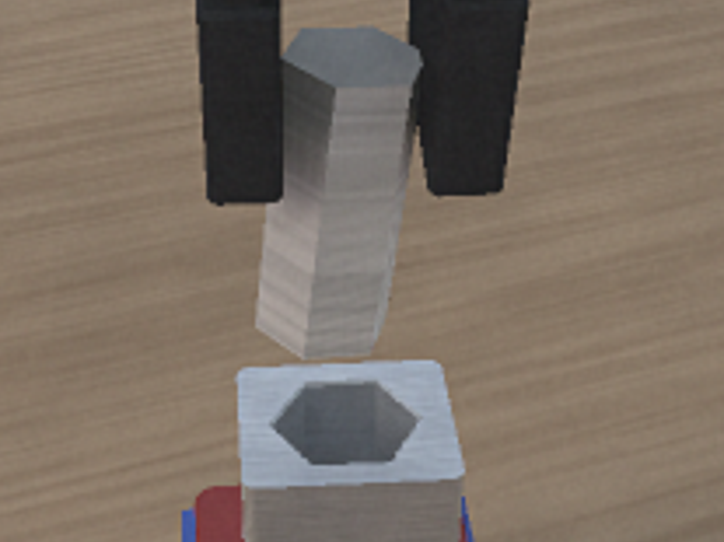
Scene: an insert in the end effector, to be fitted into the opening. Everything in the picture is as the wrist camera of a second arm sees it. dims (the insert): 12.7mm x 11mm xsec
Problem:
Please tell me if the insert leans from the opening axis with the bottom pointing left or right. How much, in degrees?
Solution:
6° left
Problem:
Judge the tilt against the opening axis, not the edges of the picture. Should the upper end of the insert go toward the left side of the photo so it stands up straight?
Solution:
Yes
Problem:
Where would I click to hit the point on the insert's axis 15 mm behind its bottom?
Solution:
(339, 180)
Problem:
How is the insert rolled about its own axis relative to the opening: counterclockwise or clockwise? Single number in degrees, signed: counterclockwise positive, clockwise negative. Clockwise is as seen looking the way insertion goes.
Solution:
11
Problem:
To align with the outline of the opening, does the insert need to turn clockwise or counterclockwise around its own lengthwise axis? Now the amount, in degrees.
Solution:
11° clockwise
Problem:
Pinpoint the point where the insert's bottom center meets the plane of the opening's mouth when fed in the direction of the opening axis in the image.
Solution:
(321, 427)
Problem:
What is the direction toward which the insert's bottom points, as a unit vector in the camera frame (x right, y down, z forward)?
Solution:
[-0.09, 0.77, 0.63]
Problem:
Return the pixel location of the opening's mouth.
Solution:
(346, 420)
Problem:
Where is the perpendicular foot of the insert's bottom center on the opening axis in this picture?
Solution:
(347, 315)
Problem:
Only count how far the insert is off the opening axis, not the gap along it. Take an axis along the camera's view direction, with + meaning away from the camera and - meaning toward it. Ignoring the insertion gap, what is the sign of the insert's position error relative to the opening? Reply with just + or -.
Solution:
-
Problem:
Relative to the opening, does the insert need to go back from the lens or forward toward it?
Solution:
Back from the lens, 1 mm.
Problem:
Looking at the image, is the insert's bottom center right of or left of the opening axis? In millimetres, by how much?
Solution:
2 mm left
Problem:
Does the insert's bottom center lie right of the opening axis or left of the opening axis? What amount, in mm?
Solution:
2 mm left
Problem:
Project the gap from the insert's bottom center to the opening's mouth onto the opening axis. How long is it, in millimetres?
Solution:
13 mm
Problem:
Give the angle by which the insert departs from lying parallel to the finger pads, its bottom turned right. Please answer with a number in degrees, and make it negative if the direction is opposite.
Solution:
-6
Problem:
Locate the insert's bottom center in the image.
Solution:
(321, 322)
